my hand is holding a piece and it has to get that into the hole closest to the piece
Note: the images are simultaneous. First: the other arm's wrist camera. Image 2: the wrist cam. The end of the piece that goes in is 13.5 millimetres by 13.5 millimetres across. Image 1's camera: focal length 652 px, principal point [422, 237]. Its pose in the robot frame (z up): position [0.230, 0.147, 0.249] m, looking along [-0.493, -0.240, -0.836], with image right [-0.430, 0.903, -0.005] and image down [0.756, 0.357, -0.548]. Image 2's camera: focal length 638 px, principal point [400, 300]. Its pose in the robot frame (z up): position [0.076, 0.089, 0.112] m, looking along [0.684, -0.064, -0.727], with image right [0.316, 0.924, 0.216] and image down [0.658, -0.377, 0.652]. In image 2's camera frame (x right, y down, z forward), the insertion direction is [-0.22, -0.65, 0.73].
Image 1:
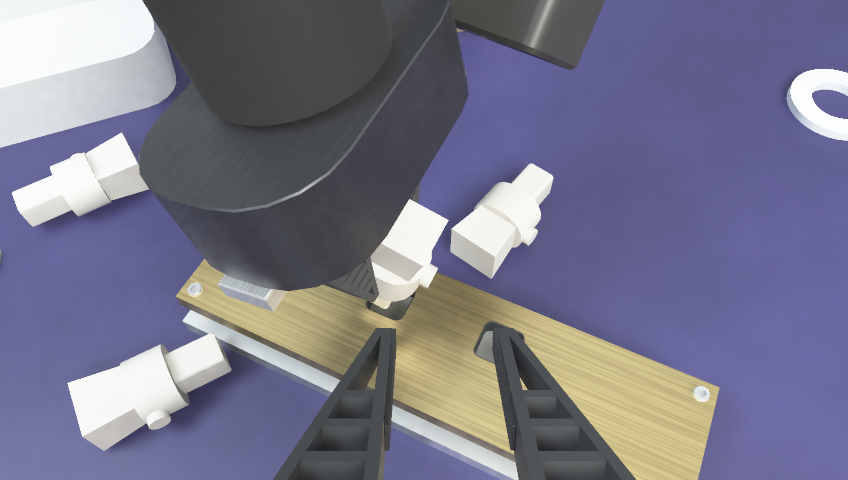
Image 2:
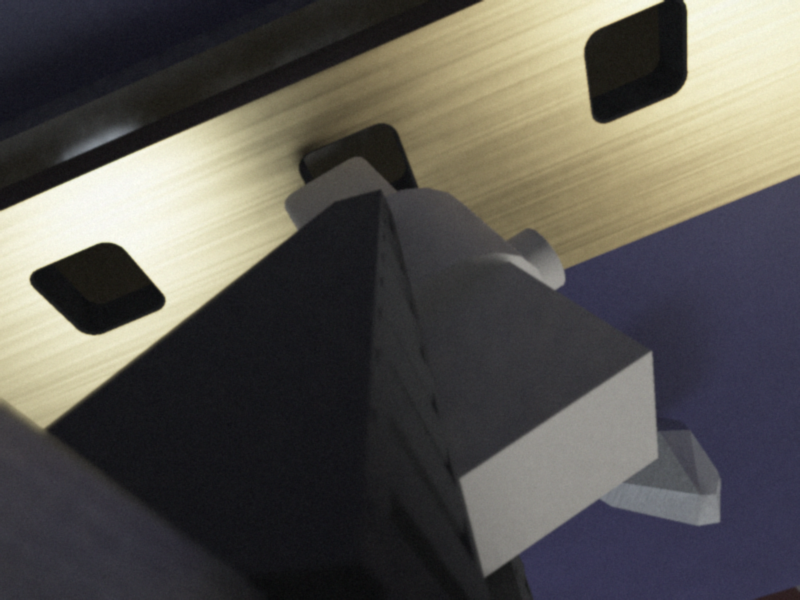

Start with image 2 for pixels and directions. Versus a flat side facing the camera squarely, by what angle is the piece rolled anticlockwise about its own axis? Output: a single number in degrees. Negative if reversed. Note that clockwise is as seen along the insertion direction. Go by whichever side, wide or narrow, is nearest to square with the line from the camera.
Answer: -10

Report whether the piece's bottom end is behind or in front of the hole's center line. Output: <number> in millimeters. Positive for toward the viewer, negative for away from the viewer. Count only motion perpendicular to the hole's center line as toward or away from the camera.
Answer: -1

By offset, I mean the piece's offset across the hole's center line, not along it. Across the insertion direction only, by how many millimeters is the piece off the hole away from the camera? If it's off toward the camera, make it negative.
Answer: +1 mm

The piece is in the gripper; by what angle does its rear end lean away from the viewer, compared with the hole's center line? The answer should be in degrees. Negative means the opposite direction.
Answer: -1
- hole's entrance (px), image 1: [390, 298]
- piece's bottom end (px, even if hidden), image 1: [379, 288]
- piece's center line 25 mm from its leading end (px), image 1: [389, 261]
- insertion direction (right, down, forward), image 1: [0.01, 0.55, 0.84]
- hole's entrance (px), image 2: [361, 181]
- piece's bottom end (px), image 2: [337, 209]
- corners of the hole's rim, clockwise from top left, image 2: [296, 160], [389, 120], [419, 199], [335, 234]
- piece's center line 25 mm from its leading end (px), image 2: [413, 303]
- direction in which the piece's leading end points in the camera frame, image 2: [-0.44, -0.55, 0.71]
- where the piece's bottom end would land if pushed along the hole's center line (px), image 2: [333, 193]
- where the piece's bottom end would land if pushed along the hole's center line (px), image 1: [379, 293]

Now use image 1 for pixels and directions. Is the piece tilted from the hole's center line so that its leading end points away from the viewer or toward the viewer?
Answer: away

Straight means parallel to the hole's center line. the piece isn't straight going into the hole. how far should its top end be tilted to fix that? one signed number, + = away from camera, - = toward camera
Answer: +9°

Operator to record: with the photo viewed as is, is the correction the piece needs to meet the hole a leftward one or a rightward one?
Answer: Rightward
